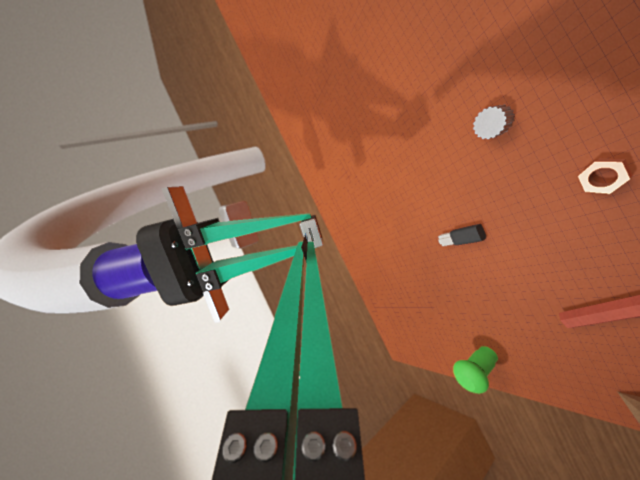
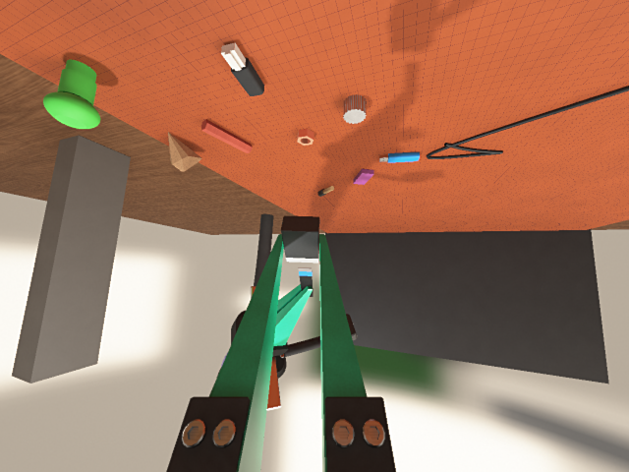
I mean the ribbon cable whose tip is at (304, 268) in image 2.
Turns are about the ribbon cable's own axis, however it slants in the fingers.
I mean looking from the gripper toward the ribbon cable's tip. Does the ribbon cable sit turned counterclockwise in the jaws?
Yes
